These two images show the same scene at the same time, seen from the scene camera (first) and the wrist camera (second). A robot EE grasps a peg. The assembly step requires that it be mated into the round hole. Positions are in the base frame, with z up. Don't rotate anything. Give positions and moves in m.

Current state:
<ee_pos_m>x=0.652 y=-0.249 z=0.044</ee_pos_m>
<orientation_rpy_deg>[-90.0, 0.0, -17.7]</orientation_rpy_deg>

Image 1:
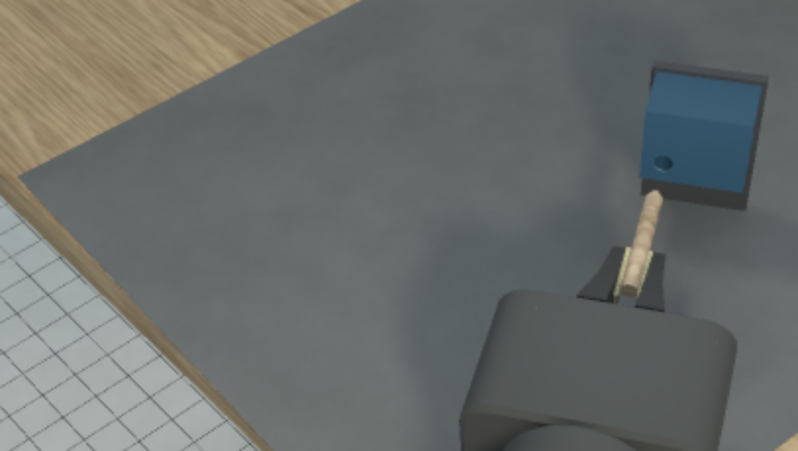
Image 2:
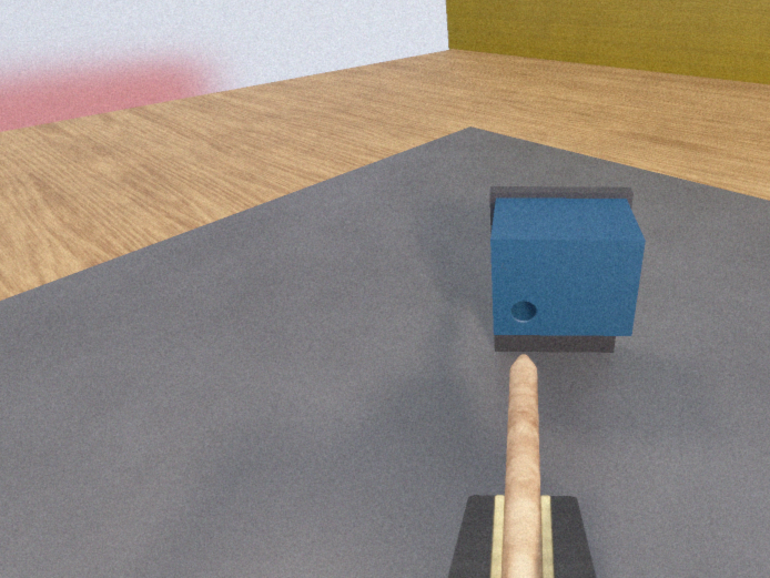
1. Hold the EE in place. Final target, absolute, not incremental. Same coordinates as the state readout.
x=0.652 y=-0.249 z=0.044
